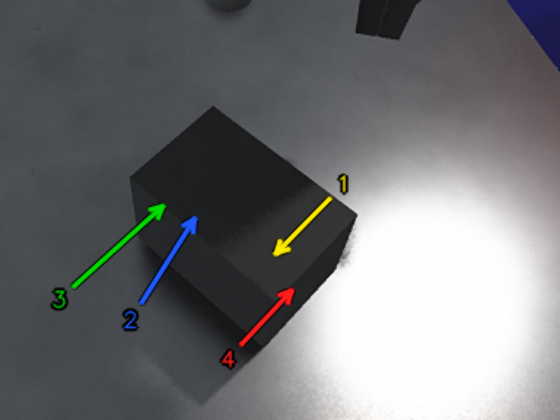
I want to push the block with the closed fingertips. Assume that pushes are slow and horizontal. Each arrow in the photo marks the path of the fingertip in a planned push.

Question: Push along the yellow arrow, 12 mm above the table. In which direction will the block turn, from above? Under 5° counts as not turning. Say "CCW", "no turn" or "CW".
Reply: CW
